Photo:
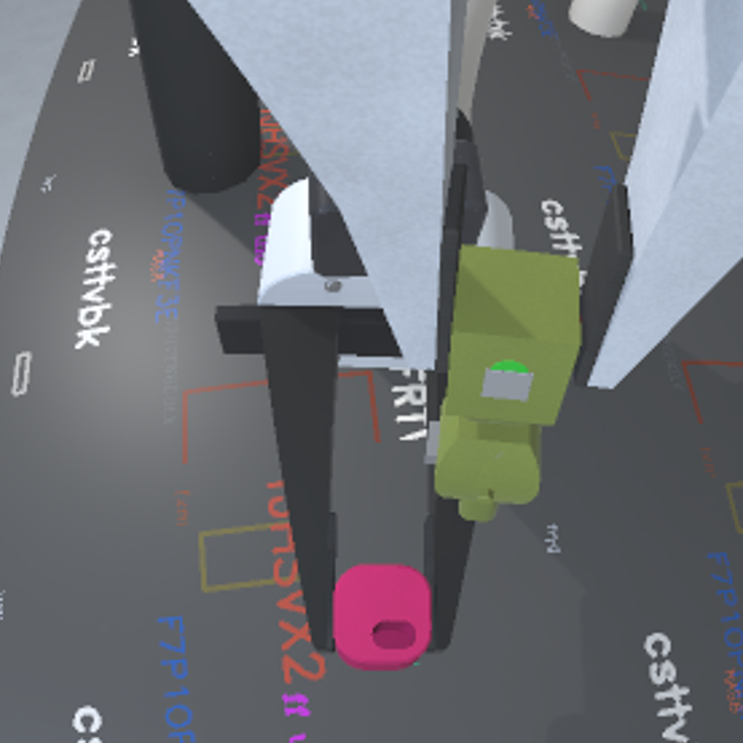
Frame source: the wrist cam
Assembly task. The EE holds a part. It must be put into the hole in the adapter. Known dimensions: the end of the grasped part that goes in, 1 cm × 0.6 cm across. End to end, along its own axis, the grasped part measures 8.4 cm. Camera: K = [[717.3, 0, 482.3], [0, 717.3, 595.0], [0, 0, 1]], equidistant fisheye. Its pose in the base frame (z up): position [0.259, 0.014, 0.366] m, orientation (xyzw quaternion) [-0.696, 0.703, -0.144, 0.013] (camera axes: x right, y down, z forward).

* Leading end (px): x=477, y=511
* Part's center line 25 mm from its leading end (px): x=485, y=465
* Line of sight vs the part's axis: 26°
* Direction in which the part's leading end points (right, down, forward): [-0.09, 0.31, 0.95]
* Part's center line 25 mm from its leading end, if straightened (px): x=496, y=477
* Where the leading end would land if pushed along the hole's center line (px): x=473, y=517

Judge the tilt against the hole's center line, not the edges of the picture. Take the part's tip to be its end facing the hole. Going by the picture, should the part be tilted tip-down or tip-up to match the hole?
tip-up

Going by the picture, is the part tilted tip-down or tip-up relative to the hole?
tip-down

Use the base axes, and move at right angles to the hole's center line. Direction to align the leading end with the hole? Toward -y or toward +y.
+y

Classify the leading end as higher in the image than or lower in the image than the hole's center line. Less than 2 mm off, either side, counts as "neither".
Higher

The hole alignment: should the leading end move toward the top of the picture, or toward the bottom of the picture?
Down

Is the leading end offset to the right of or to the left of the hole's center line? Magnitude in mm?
21 mm right

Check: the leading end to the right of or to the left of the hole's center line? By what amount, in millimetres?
21 mm right

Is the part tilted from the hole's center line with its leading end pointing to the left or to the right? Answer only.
Right

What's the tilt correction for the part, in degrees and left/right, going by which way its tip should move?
6° left

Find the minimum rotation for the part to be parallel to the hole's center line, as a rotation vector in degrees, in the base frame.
[6, -7, 0]

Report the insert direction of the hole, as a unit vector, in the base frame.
[0.03, 0.00, -1.00]
